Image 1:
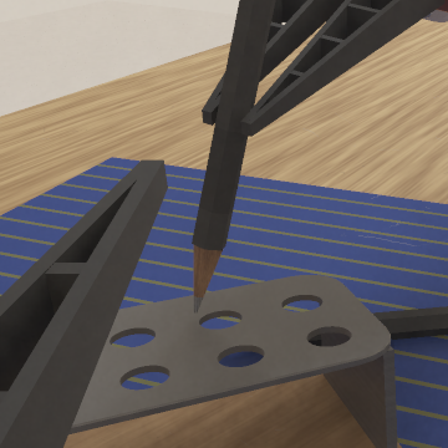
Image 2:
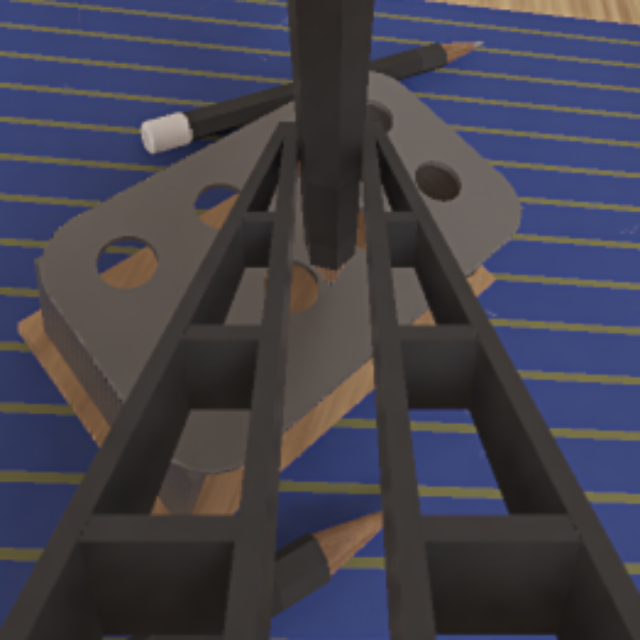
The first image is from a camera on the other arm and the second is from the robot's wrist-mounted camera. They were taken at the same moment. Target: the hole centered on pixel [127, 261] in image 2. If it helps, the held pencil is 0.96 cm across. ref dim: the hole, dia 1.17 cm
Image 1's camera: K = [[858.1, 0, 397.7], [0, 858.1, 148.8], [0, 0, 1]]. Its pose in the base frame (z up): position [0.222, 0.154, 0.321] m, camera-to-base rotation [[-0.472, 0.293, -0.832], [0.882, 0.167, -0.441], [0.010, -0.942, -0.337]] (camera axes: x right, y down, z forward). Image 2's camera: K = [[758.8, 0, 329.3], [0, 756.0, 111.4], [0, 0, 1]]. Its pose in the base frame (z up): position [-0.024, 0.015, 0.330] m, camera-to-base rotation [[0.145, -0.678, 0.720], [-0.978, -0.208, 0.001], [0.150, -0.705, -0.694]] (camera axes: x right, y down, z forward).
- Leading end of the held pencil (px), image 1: (195,312)
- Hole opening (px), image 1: (329,336)
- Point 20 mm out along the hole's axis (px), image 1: (325,264)
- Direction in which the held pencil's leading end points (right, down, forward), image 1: [-0.22, 0.96, 0.16]
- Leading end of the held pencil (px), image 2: (329,283)
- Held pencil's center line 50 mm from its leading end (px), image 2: (329,169)
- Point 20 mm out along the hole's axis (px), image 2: (130,206)
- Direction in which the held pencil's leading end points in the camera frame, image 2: [0.00, 0.53, 0.85]
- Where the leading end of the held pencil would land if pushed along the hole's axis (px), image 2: (328,287)
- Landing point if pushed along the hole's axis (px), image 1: (195,317)

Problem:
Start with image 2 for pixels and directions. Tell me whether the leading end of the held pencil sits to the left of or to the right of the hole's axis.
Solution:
Right

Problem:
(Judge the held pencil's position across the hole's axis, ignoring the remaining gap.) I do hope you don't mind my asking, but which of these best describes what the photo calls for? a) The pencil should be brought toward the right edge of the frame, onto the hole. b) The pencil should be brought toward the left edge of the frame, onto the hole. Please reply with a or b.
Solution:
b

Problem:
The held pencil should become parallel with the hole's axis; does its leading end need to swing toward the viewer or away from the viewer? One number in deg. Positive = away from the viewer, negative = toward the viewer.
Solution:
-11

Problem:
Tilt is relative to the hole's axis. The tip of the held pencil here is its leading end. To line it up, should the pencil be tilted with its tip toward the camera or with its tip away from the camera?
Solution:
Tilt it 11° with its tip toward the camera.

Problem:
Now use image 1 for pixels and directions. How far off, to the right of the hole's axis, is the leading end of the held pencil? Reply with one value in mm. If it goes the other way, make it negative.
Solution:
-34.8

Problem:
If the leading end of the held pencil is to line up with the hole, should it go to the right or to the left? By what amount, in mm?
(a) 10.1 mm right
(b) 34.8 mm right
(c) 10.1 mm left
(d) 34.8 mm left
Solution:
b
